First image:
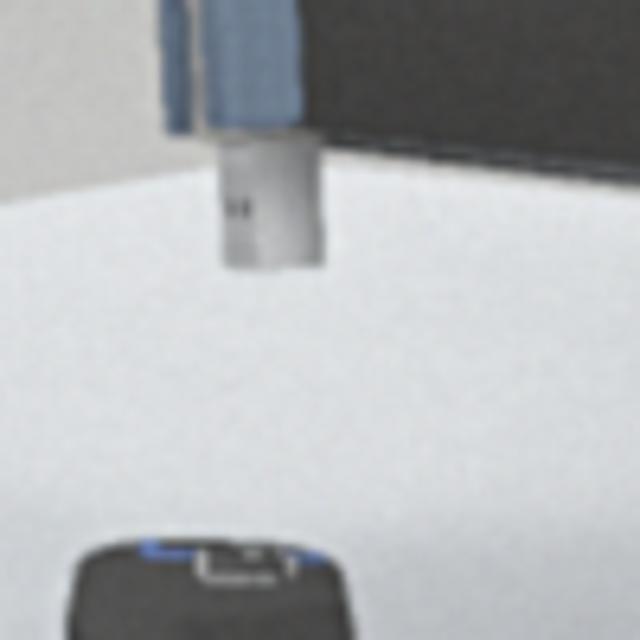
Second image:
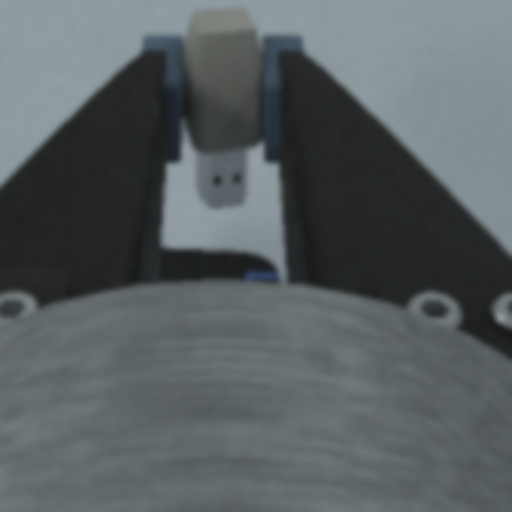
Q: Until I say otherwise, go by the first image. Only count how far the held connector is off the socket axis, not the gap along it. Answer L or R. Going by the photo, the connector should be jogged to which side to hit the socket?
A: L
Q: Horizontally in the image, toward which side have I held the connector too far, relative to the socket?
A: The right.
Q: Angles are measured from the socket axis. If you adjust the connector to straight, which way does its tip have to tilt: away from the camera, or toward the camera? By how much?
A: Away from the camera, 6 degrees
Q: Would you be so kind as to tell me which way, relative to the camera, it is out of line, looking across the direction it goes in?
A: Away from the camera
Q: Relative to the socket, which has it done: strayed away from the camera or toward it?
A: away
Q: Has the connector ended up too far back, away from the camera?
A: Yes
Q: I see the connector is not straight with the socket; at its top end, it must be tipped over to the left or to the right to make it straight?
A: It must be tipped to the right.
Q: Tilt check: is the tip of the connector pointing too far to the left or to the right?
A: right
